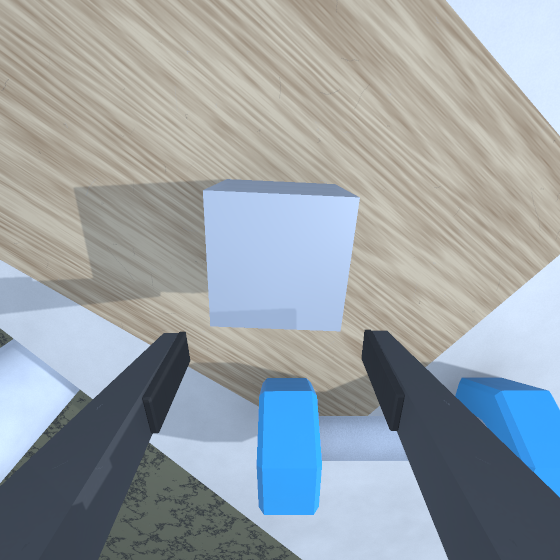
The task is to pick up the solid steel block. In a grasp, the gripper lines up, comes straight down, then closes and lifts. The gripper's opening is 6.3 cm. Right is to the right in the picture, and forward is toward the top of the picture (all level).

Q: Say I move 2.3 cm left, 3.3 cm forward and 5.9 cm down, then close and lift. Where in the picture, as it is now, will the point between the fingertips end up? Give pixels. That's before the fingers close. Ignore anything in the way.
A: [231, 220]

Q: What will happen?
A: A finger hits the solid steel block on the way in.
